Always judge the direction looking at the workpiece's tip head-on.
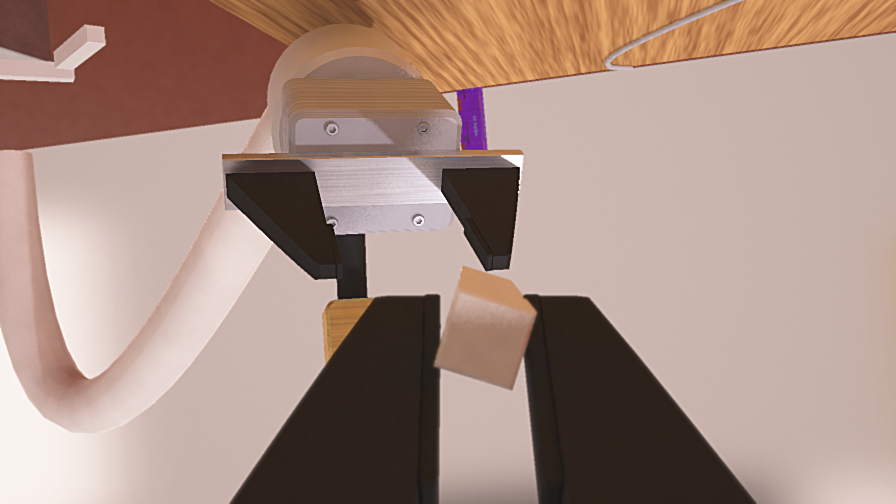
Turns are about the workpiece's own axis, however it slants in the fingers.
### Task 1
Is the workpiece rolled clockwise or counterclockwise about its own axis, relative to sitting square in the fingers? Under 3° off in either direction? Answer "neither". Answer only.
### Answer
Counterclockwise

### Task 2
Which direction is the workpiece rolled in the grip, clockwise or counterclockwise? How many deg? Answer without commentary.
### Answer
Counterclockwise, 17.0°
